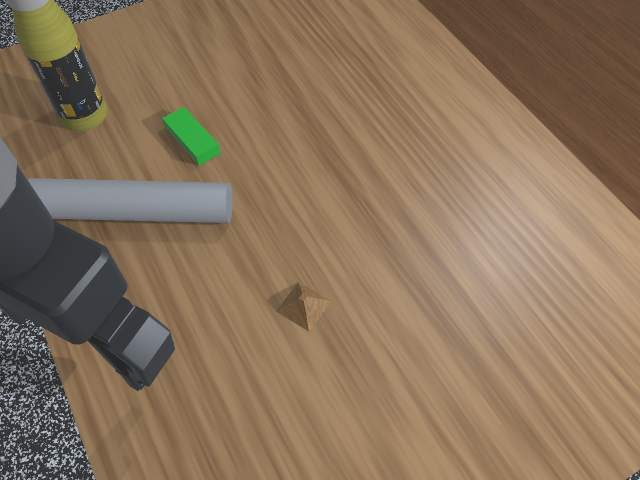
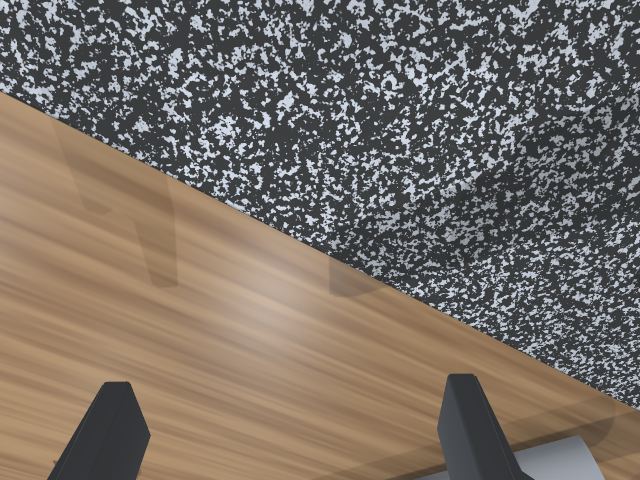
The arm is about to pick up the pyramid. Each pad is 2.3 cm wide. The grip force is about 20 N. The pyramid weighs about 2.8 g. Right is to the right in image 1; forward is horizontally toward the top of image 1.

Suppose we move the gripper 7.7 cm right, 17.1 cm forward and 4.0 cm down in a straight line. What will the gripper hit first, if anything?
The solid steel rod
